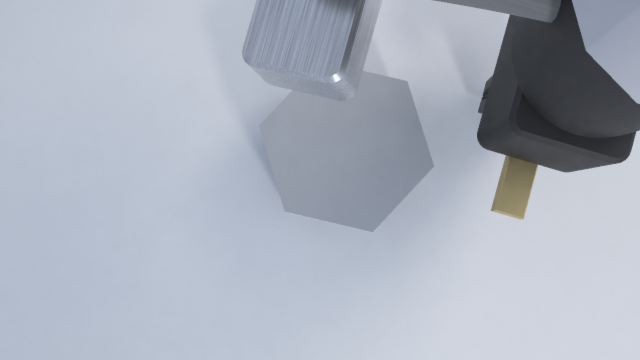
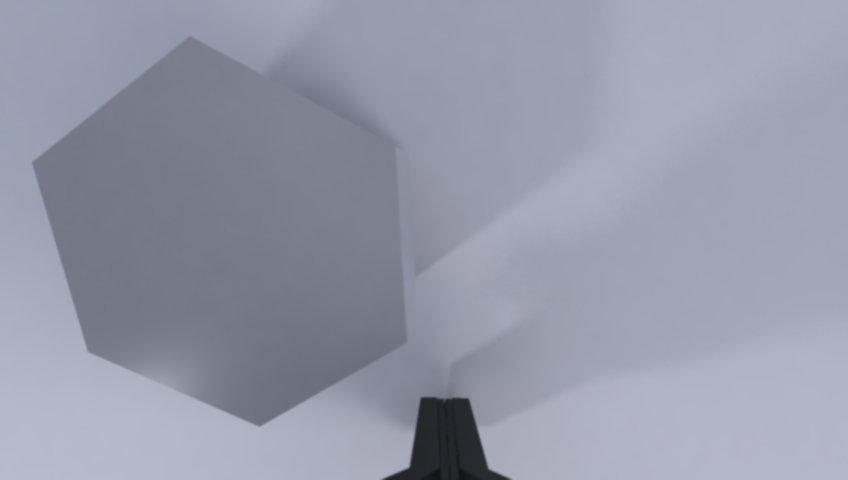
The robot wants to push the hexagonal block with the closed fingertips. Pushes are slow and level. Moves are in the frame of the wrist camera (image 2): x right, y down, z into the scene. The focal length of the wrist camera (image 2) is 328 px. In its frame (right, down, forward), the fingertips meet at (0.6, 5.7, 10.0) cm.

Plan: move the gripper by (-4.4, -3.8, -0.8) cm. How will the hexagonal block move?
It slides, and turns clockwise by about 35° (seen from above).

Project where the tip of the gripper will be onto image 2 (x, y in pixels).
(288, 308)

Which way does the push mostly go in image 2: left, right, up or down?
left

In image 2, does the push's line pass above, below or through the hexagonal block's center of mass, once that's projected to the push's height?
Below it
